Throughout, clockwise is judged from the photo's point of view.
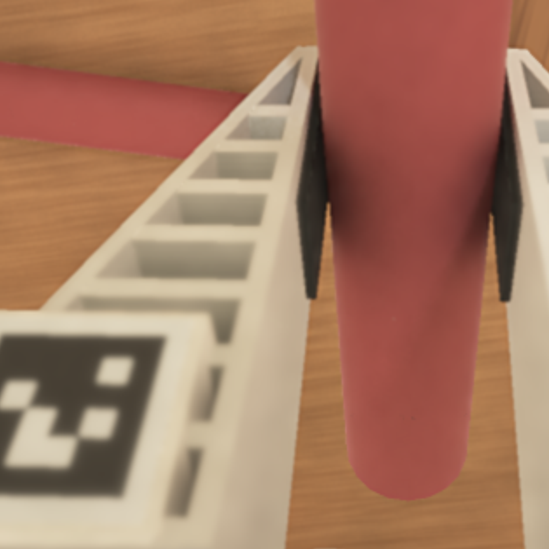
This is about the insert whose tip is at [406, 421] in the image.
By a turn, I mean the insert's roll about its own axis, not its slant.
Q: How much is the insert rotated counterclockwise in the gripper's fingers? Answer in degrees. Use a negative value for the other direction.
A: 2
